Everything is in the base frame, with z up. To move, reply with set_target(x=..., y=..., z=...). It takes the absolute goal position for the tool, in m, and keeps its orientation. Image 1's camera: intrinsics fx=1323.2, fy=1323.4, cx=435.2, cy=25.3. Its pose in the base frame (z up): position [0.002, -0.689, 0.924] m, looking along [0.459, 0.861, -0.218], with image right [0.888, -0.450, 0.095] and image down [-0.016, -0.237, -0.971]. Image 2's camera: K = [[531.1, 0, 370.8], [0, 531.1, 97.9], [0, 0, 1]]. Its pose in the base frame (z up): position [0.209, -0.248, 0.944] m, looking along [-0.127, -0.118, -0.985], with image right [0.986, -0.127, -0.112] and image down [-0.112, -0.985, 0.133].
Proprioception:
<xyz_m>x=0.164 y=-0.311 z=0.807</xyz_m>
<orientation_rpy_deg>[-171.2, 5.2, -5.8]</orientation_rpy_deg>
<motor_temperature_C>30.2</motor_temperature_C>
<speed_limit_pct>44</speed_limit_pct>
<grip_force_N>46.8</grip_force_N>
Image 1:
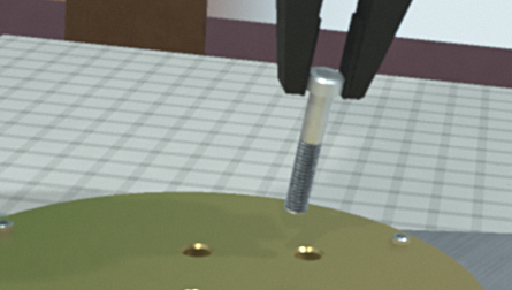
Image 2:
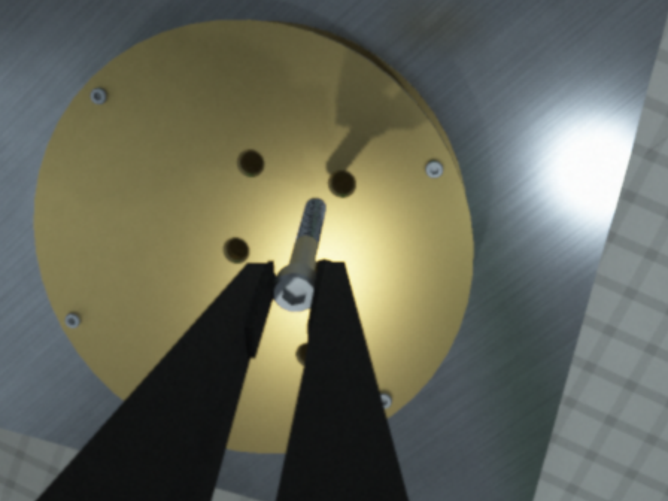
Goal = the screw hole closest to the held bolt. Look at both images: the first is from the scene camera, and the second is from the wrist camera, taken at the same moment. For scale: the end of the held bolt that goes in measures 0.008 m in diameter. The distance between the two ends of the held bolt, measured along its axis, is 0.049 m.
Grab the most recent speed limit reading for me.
44%
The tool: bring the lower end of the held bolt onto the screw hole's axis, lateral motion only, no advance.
set_target(x=0.171, y=-0.309, z=0.807)
